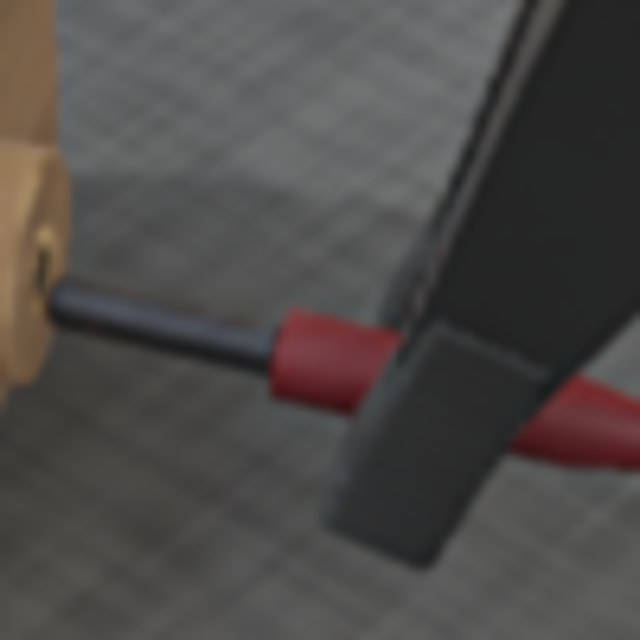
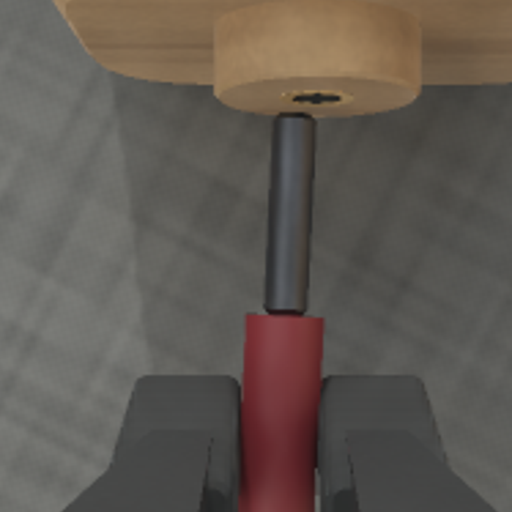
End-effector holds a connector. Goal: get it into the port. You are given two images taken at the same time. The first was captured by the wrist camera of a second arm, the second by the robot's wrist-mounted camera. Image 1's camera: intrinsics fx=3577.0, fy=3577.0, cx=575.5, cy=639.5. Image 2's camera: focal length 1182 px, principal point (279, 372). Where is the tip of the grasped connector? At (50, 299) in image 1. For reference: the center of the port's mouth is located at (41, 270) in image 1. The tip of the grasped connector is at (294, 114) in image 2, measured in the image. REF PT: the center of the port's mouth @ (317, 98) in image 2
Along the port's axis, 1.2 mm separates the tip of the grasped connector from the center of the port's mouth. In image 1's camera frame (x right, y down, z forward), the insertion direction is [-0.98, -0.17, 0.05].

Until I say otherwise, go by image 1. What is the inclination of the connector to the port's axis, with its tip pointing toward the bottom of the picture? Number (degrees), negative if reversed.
-3.5

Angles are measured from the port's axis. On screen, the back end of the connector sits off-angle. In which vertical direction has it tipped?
Down

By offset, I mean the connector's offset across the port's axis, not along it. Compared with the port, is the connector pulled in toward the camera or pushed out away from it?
Pulled in

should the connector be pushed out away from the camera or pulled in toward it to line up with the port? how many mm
pushed out away from the camera, 0.8 mm

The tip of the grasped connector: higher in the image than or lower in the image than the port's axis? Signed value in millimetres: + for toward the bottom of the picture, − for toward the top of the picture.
+2.1

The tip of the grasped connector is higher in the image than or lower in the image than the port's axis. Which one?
Lower

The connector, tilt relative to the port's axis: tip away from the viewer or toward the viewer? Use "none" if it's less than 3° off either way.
none
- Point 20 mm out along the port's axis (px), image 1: (301, 314)
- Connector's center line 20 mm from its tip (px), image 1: (308, 360)
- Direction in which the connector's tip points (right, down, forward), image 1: [-0.97, -0.23, 0.05]
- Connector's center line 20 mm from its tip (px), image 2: (284, 338)
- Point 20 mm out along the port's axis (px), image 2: (316, 325)
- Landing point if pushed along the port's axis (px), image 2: (294, 100)
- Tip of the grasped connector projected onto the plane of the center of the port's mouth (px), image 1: (35, 297)
